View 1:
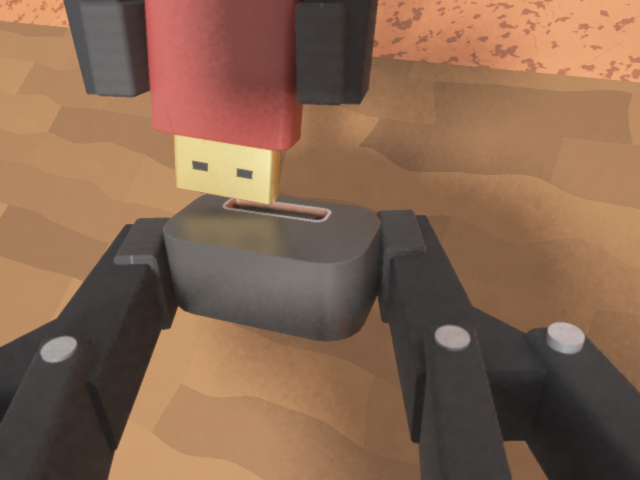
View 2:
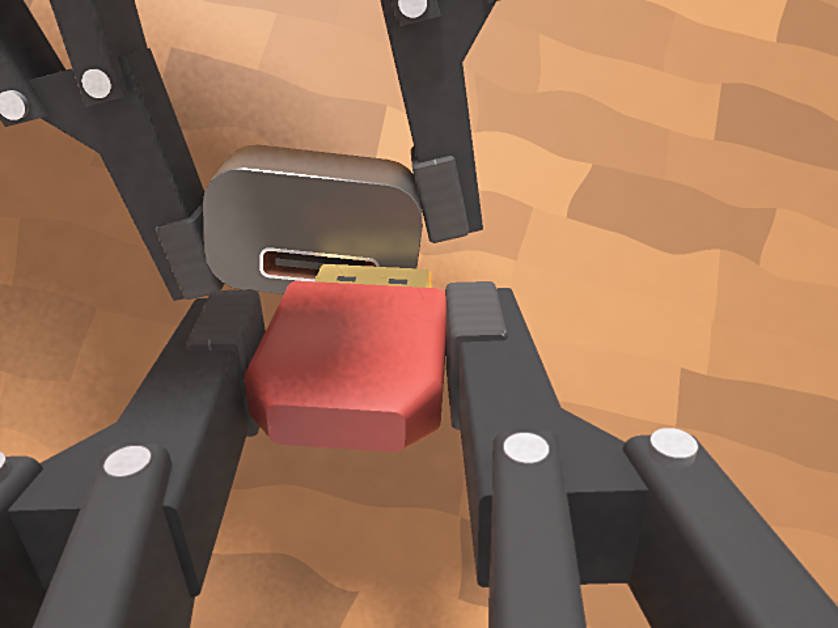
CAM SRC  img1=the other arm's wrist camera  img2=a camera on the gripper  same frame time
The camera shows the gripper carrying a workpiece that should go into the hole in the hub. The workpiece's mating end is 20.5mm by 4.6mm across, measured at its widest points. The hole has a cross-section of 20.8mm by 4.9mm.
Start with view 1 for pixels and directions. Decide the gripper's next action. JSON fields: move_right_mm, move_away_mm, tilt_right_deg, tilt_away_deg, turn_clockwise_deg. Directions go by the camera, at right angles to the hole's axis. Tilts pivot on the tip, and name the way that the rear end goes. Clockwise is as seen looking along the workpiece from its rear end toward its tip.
{"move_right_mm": 9.4, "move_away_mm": -4.7, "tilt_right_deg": -6, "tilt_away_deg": 0, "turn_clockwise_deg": 6}

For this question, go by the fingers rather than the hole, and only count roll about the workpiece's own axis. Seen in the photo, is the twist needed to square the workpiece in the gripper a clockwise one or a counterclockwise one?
It's a counterclockwise twist.

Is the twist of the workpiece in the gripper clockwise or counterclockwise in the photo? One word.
clockwise

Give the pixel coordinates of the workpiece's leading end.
(226, 192)

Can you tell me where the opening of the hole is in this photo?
(276, 208)

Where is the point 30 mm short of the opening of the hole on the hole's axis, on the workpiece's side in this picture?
(266, 47)

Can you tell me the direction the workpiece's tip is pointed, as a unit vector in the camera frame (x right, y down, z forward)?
[-0.09, 0.87, 0.48]

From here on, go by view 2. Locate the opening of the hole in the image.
(319, 268)

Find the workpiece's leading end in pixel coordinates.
(376, 277)

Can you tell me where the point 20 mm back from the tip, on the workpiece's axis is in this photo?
(360, 335)

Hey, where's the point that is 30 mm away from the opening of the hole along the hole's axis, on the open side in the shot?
(300, 350)

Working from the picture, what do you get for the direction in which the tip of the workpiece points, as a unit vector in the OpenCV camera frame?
[0.08, -0.52, 0.85]

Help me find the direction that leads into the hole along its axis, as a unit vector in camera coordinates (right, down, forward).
[-0.02, -0.49, 0.87]

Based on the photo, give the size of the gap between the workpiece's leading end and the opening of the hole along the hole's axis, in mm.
2.2

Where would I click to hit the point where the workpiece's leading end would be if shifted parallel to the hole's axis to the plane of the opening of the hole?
(376, 272)

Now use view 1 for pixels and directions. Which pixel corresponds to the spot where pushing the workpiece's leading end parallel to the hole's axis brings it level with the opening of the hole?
(227, 202)

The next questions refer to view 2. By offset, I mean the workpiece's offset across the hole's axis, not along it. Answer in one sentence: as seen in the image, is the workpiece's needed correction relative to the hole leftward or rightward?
Its needed correction is leftward.

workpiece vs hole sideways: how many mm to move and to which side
10.5 mm, left
